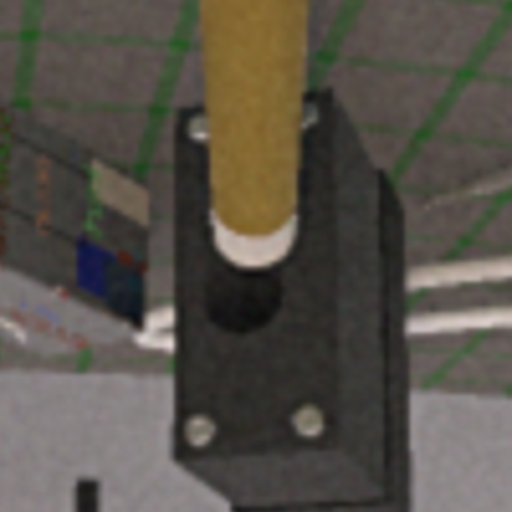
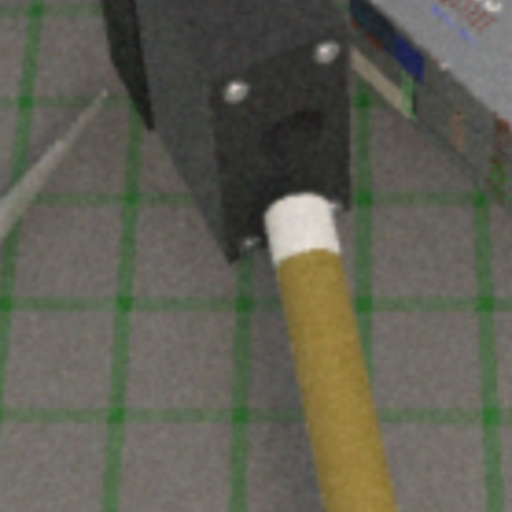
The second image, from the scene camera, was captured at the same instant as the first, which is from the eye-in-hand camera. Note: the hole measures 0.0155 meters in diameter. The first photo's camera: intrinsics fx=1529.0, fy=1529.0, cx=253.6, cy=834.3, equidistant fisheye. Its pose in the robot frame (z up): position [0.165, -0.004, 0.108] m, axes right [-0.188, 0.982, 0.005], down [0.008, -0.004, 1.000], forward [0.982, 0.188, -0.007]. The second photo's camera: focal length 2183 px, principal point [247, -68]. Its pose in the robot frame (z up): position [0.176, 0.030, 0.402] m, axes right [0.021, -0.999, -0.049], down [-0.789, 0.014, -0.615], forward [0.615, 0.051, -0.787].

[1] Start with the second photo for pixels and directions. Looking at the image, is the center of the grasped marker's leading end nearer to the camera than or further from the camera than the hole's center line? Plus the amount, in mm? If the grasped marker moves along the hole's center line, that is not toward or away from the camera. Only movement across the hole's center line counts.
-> Further, 5.2 mm
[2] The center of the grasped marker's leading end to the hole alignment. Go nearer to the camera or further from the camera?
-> Nearer
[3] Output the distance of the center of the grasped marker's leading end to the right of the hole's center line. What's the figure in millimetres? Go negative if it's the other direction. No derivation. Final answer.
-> -7.5
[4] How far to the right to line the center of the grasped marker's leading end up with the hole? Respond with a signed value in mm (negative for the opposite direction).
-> 7.5
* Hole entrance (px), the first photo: [242, 295]
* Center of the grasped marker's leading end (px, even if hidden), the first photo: [254, 232]
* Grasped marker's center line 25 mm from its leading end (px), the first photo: [254, 174]
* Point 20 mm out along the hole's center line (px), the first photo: [209, 257]
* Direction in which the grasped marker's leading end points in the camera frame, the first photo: [0.00, 0.00, 1.00]
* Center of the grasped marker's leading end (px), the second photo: [296, 209]
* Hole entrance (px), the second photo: [293, 133]
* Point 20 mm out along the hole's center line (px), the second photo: [335, 205]
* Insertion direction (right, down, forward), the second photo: [-0.43, -0.70, 0.57]
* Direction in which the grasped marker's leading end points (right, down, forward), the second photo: [-0.17, -0.77, 0.62]
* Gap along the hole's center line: 13.3 mm
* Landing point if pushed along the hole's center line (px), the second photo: [269, 161]
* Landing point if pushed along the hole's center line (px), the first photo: [274, 258]
